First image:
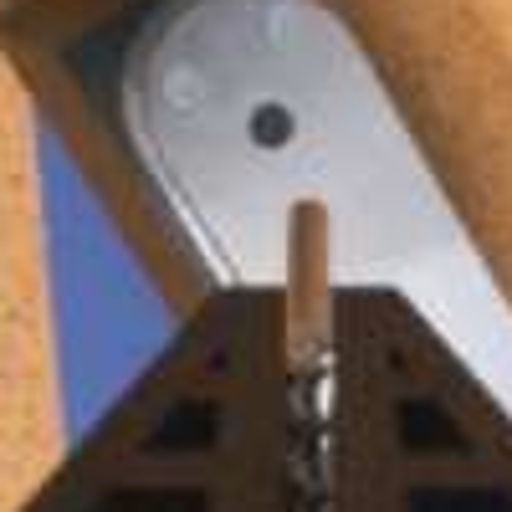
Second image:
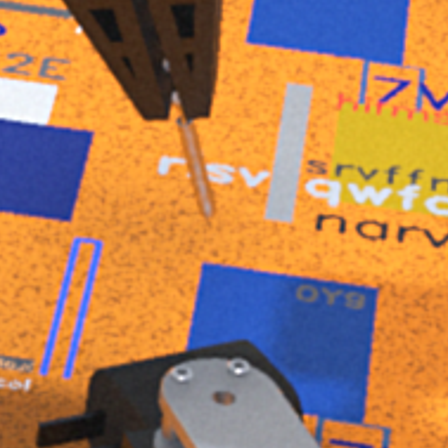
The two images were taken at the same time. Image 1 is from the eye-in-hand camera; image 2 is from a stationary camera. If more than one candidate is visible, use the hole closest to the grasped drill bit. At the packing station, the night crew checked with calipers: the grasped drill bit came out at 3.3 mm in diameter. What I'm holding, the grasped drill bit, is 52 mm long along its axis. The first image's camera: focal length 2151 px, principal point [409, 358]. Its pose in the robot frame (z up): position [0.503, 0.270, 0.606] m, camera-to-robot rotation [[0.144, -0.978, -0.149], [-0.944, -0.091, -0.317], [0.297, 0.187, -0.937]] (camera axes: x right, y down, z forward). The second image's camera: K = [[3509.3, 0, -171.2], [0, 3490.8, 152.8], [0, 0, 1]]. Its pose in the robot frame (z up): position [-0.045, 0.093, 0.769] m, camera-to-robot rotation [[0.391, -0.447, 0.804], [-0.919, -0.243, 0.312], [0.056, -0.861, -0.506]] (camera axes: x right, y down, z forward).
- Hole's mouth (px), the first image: [271, 125]
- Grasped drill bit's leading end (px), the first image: [308, 215]
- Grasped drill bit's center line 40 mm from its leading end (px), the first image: [308, 461]
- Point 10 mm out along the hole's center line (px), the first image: [296, 134]
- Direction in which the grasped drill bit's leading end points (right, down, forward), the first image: [-0.04, -0.44, 0.90]
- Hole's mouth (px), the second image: [223, 398]
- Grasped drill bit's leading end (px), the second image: [208, 212]
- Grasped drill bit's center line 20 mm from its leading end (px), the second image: [188, 132]
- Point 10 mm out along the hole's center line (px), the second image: [230, 353]
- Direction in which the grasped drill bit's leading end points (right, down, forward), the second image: [0.25, 0.72, 0.64]
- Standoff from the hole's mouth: 41.5 mm
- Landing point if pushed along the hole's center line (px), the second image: [183, 400]
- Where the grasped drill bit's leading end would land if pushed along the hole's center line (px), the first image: [201, 162]

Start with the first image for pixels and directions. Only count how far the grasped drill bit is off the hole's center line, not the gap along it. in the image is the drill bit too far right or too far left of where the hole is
too far left

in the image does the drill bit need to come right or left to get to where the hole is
right

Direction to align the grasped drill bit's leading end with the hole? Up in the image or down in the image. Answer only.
Up

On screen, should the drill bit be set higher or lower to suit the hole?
higher

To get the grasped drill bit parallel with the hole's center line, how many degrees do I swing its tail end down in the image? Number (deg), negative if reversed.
-15

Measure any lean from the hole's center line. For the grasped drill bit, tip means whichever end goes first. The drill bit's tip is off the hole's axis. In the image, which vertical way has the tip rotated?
Up

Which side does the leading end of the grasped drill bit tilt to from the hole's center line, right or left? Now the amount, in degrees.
Right, 14°

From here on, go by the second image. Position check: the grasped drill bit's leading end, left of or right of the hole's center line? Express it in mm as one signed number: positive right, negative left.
-7.3

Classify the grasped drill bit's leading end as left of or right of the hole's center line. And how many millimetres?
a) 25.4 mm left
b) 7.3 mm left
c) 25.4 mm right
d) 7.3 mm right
b
